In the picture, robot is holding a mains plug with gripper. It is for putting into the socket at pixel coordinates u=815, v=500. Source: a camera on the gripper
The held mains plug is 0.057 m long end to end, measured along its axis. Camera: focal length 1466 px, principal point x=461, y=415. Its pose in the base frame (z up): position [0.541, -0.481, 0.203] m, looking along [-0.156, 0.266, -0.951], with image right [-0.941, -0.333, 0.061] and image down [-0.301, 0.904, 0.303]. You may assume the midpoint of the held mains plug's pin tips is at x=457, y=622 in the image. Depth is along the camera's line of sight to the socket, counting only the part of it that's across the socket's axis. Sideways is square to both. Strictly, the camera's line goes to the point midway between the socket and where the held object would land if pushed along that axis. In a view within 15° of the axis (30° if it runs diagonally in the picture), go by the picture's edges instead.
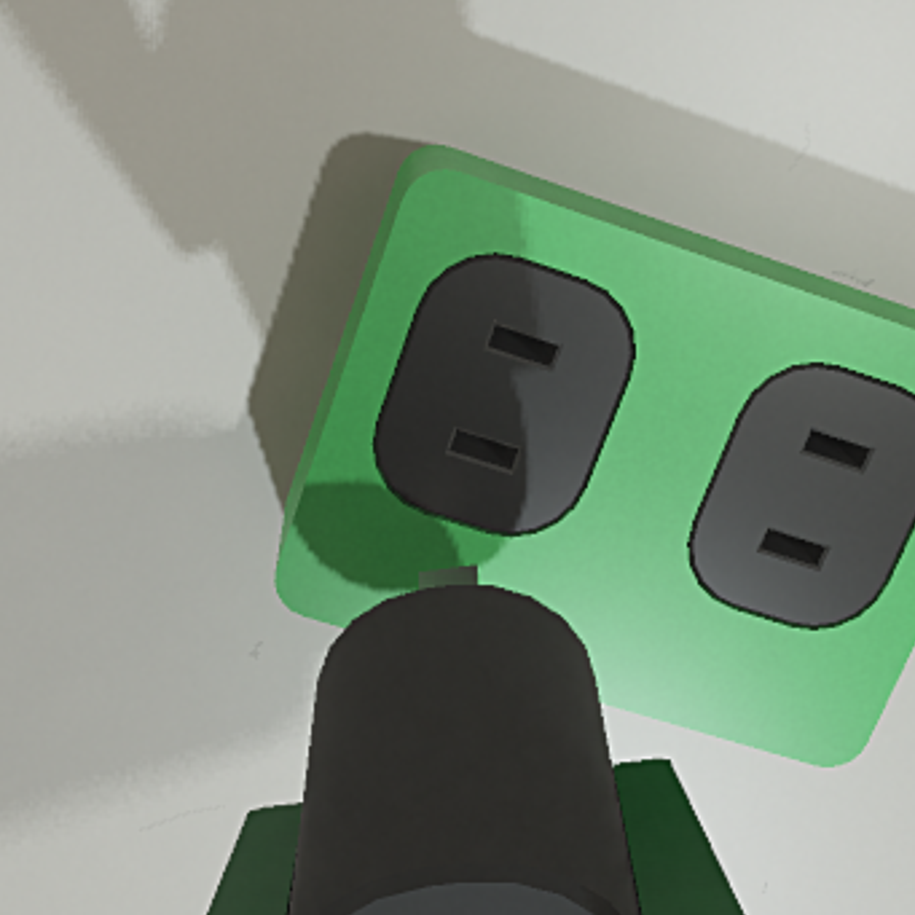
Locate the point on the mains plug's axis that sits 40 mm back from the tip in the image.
x=465, y=872
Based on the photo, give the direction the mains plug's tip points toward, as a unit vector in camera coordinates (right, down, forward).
[-0.02, -0.40, 0.91]
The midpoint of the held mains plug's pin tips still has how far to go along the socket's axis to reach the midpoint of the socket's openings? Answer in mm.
8.2 mm
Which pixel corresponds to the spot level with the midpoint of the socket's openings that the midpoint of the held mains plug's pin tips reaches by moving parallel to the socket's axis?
x=452, y=591
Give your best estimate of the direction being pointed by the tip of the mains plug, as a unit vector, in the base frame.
[0.00, -0.11, -0.99]
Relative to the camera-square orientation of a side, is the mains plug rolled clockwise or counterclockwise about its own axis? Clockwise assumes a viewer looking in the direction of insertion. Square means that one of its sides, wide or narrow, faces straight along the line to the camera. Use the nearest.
Counterclockwise
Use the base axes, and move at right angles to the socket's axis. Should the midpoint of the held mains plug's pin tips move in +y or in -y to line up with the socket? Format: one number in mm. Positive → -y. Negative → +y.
+23.6
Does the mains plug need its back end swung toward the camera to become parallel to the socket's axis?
Yes
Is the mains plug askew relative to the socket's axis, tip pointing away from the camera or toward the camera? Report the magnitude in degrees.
Toward, 5 degrees
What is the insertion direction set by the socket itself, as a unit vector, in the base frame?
[0.00, 0.00, -1.00]
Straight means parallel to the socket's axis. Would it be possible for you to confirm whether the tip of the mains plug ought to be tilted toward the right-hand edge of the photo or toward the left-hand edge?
It ought to be tilted toward the left-hand edge.
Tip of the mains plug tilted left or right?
Right
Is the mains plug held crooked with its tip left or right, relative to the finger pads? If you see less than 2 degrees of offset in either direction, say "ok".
ok
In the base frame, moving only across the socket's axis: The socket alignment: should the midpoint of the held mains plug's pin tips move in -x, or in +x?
-x
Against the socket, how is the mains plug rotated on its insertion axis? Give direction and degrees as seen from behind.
Anticlockwise 28°
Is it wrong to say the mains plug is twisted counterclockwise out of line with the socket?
No
